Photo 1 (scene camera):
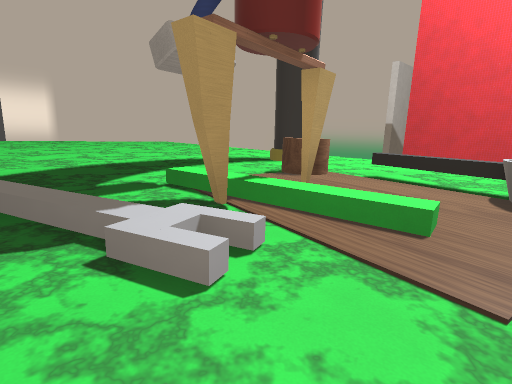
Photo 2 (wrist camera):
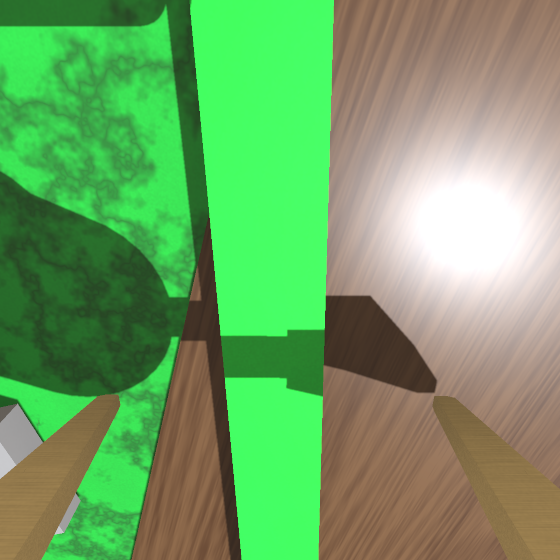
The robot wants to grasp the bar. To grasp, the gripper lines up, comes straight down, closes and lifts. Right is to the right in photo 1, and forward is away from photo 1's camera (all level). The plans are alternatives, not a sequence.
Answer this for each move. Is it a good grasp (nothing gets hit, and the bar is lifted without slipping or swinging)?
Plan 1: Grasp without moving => Yes.
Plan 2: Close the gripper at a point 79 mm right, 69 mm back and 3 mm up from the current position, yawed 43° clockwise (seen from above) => No.
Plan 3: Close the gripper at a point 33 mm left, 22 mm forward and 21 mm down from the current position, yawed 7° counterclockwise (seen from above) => No.
